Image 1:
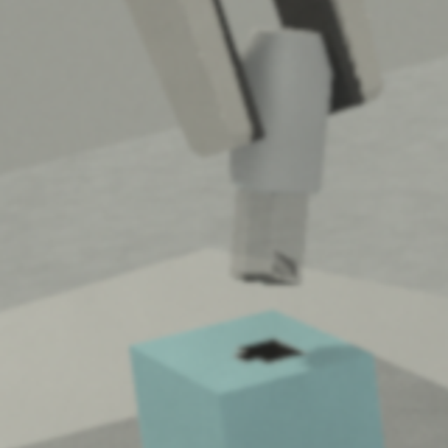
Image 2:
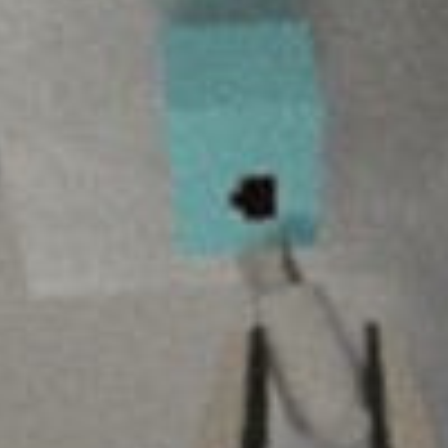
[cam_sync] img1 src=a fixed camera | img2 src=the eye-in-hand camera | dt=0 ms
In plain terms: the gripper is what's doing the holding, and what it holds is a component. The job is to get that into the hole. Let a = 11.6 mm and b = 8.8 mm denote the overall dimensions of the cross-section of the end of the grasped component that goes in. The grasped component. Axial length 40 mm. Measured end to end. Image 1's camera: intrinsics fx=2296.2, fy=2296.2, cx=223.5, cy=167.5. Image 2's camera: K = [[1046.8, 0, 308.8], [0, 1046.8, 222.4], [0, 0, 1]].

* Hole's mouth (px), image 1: [270, 351]
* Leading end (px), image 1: [266, 279]
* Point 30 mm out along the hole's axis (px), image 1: [248, 174]
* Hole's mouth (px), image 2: [259, 198]
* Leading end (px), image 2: [264, 253]
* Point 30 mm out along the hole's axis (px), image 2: [272, 318]
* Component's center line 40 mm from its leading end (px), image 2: [340, 428]
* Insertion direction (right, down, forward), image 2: [-0.11, -0.70, 0.71]
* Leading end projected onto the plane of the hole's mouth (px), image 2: [258, 206]
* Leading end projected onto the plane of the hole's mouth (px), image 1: [275, 353]

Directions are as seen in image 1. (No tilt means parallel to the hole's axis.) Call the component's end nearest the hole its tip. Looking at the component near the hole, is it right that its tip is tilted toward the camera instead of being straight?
Yes

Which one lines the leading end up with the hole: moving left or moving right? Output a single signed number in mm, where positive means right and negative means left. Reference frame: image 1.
-0.7

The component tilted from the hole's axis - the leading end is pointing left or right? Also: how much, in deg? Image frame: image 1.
Left, 11.7°

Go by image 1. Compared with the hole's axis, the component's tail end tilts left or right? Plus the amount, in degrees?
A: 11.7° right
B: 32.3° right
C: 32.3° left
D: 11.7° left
A

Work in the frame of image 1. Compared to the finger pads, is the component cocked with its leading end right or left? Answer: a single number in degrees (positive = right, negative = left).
-18.5

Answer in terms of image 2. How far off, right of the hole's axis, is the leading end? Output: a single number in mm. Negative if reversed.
-0.2
